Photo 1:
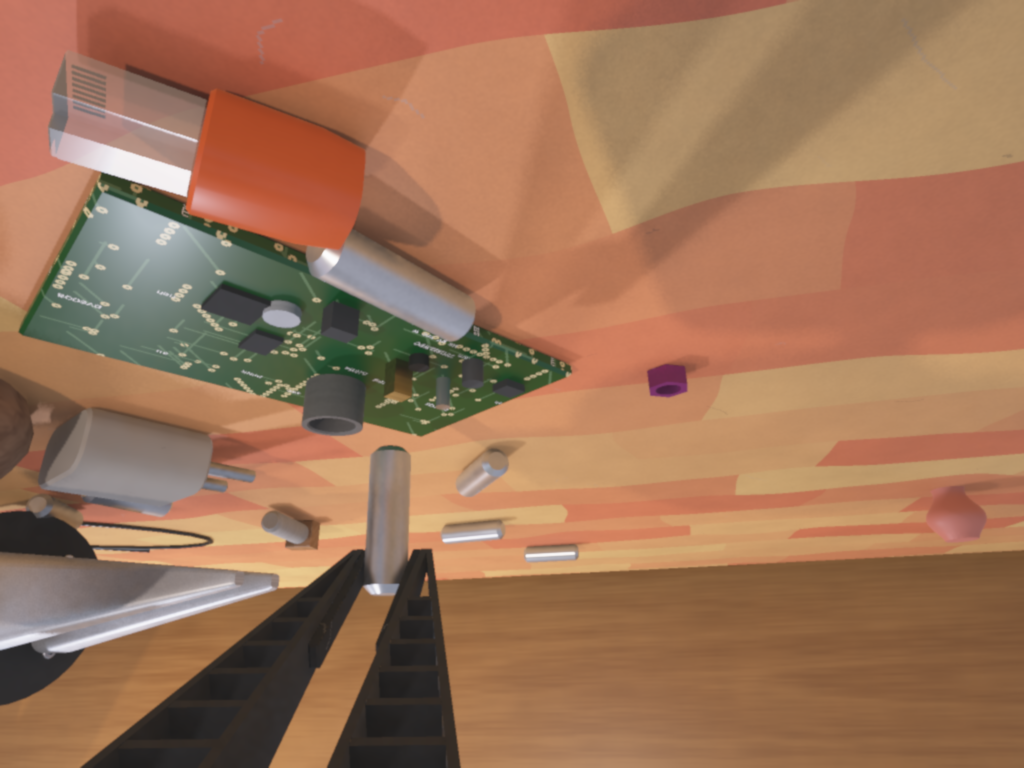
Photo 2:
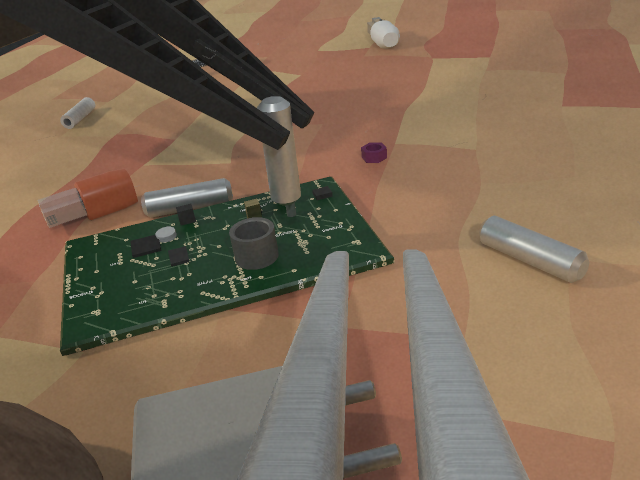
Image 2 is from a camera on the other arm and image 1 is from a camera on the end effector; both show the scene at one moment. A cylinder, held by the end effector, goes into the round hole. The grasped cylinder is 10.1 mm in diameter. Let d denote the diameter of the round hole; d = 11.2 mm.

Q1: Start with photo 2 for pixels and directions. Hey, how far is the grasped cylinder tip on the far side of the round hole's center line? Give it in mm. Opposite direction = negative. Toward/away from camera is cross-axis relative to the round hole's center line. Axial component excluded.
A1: 7.3

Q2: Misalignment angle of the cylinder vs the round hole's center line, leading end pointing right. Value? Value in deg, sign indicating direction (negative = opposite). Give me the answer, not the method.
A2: -1

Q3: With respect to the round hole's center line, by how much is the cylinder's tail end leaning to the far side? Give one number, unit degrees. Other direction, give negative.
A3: 0
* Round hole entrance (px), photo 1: [332, 426]
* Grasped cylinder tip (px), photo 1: [391, 449]
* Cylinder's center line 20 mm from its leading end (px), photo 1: [387, 529]
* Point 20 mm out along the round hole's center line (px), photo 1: [324, 507]
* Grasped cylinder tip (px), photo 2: [286, 200]
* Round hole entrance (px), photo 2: [251, 229]
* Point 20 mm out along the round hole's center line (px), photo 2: [240, 174]
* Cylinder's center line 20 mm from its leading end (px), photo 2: [278, 145]
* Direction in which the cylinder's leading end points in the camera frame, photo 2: [0.09, 0.83, 0.54]
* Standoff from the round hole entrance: 4.2 mm
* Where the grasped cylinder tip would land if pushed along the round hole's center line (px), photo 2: [288, 211]
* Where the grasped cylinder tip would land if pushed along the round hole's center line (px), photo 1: [392, 433]
